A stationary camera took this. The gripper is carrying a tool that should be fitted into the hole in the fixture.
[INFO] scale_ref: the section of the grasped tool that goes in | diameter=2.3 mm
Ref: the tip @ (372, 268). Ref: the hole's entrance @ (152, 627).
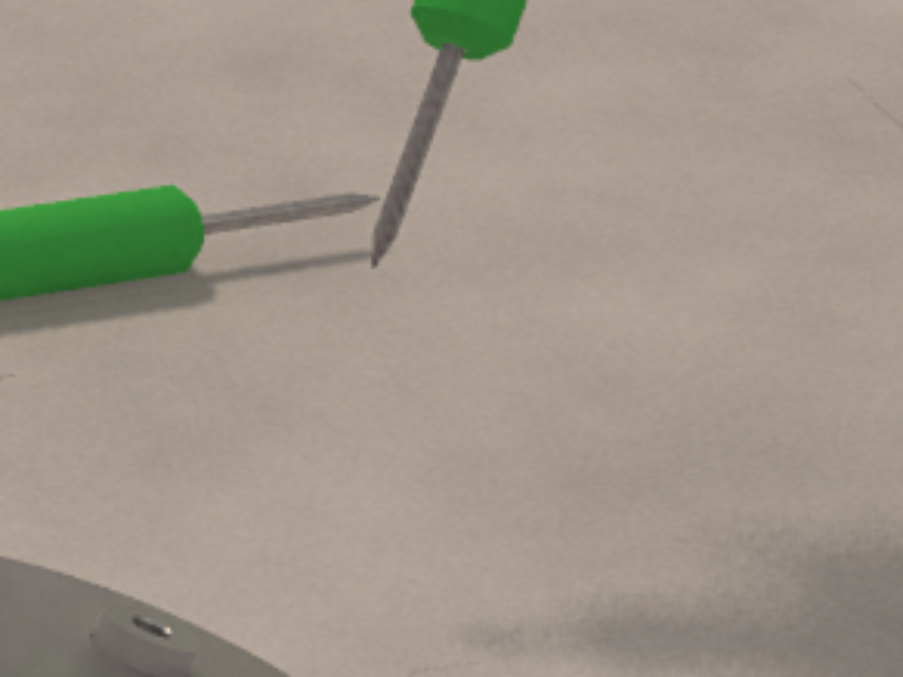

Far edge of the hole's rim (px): (154, 622)
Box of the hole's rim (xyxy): [133, 617, 172, 636]
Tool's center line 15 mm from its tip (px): (426, 121)
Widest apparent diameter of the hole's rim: 42 px
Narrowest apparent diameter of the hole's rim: 11 px
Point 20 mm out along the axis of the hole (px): (267, 357)
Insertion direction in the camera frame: [-0.34, 0.89, 0.29]

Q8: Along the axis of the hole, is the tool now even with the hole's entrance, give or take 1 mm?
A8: No
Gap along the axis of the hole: 11.2 mm
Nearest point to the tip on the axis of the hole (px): (216, 478)
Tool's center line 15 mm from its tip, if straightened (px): (436, 121)
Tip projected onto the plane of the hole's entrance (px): (326, 375)

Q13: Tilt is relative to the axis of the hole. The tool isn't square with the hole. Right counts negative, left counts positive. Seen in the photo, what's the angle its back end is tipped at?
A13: 3°

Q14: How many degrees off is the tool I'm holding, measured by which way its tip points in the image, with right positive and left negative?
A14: 3°

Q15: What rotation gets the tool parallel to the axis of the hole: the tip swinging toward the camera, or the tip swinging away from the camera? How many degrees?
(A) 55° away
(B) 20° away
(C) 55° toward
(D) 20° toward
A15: B

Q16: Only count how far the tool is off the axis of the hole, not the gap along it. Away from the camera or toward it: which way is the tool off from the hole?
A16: away
